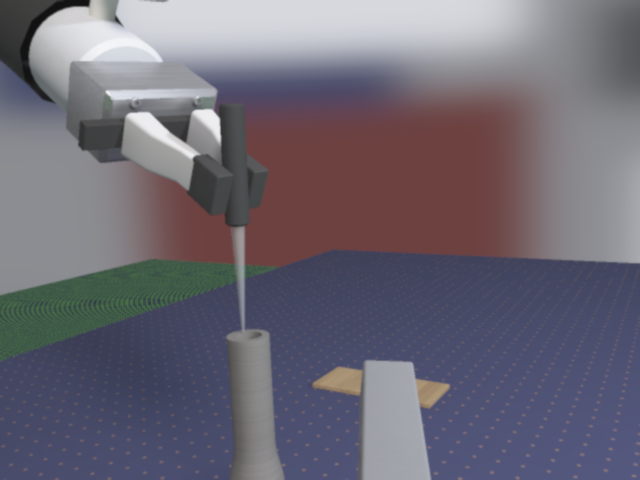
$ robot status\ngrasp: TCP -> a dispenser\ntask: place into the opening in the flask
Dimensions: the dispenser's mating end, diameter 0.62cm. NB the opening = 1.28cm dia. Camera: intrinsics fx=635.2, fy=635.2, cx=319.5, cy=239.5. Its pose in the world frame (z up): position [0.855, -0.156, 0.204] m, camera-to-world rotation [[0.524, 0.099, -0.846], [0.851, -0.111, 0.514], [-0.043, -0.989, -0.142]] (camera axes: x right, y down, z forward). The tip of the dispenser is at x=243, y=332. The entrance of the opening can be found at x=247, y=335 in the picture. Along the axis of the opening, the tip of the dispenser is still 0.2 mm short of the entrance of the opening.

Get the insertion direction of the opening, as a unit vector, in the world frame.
[0.00, 0.00, -1.00]

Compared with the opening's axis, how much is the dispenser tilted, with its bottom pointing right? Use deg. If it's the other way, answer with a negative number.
-1

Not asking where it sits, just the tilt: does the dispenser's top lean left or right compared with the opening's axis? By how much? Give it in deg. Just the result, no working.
1° right

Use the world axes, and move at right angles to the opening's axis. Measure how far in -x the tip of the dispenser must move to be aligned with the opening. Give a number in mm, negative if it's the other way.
-5.9

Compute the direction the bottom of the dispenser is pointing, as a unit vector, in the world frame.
[-0.09, 0.03, -1.00]

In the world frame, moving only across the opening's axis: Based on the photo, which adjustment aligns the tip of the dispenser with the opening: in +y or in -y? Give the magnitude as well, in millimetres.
0.3 mm -y

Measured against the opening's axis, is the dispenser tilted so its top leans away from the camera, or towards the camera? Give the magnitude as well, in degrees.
5° towards

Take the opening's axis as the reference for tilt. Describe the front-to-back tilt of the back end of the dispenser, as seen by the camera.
Leaning toward the camera

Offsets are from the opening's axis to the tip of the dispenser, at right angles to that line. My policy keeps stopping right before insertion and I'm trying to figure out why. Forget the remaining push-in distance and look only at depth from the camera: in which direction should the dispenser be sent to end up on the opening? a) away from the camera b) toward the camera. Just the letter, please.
b

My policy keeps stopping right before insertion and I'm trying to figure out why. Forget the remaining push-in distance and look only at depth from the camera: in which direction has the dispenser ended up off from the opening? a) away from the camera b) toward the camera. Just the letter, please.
a

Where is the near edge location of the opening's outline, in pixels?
x=248, y=339

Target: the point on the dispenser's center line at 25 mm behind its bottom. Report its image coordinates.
x=240, y=280

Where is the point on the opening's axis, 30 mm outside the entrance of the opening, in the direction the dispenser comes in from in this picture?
x=243, y=270

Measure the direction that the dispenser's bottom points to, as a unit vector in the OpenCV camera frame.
[0.02, 0.97, 0.23]

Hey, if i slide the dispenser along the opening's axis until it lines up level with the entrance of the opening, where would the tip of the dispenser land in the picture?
x=243, y=332
